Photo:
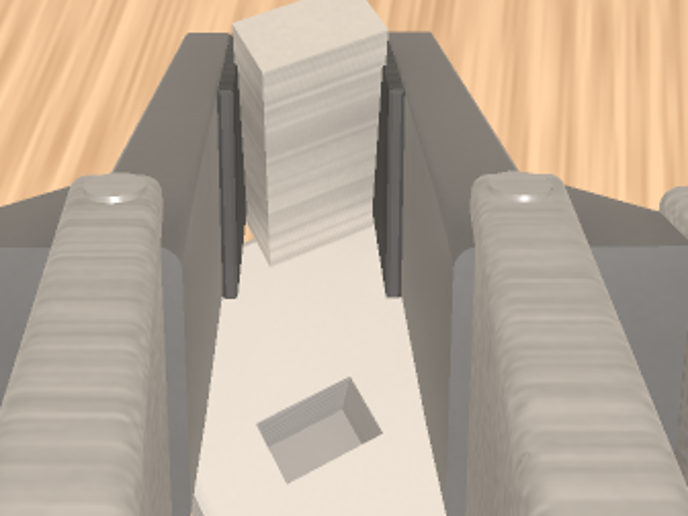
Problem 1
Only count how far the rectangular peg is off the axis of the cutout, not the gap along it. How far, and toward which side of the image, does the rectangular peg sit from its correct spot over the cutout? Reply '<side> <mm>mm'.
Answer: left 6mm
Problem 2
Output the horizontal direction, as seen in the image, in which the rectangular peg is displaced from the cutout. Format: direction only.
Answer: left
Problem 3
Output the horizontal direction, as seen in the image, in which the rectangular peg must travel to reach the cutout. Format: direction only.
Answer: right
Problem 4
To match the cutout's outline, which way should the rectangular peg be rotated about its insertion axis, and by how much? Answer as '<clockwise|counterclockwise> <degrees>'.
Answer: counterclockwise 3
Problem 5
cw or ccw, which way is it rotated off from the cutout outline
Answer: cw
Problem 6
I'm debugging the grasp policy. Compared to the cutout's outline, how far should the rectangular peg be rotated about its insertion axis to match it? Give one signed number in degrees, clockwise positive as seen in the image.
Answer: -3°
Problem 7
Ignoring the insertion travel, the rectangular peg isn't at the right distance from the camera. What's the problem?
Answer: It's too far from the camera.
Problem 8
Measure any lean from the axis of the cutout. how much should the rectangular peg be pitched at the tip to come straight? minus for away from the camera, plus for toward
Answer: -6°
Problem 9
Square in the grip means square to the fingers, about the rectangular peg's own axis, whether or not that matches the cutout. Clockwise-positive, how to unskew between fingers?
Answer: +25°
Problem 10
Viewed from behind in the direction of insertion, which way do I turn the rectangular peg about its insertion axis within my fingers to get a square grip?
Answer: Clockwise
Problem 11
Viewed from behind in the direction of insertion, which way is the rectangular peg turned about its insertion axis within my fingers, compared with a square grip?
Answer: Anticlockwise
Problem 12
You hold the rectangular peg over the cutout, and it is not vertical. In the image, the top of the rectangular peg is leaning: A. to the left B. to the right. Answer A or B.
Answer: A
